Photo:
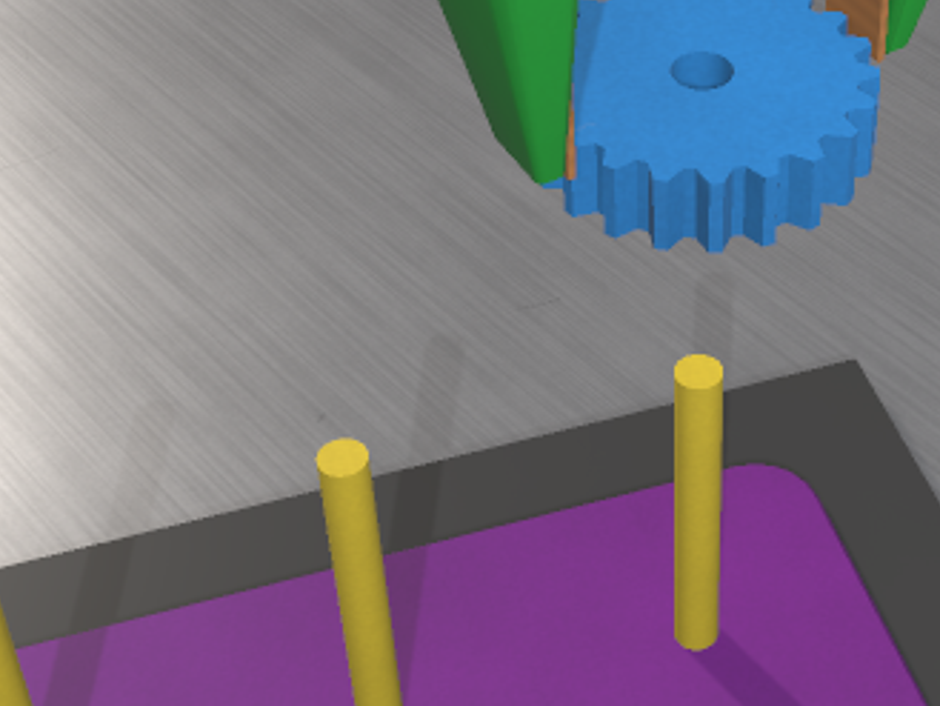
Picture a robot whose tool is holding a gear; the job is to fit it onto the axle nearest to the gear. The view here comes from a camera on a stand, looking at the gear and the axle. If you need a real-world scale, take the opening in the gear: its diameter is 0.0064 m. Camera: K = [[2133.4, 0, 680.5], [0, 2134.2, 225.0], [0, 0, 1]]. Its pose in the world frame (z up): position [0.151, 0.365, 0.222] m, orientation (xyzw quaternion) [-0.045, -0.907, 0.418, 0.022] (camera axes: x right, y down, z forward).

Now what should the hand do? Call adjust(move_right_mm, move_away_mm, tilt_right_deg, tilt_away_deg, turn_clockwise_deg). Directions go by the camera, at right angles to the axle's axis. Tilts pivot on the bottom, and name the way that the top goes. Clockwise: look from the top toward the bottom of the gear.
adjust(0.0, 0.0, 0, 0, 0)
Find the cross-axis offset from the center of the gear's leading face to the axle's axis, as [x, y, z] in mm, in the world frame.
[0.0, 0.0, 0.0]
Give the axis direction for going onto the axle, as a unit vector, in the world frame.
[0.00, 0.00, -1.00]
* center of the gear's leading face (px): (701, 138)
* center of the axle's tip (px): (698, 371)
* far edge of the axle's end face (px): (698, 354)
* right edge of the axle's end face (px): (723, 371)
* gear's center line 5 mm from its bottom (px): (701, 99)
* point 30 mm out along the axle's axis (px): (700, 163)
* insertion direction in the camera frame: [0.00, 0.76, 0.65]
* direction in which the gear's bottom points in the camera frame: [-0.01, 0.76, 0.65]
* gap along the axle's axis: 33.3 mm
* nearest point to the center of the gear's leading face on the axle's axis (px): (700, 138)
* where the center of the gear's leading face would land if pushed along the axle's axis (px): (698, 371)
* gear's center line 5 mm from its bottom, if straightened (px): (701, 99)
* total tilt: 0.3°
